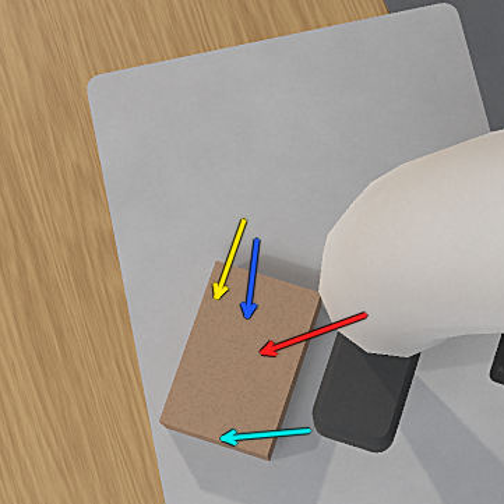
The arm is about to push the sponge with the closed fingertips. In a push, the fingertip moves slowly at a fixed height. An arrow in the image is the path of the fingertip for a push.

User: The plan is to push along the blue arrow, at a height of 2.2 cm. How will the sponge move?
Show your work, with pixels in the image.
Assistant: The push goes from (256, 240) to (247, 315).
In the image, it goes mostly down.
The center of mass is at (243, 361).
The push's line passes through the center of mass.
Pushing down, through the center of mass, slides it with almost no turn.
Answer: It slides along with almost no turn.
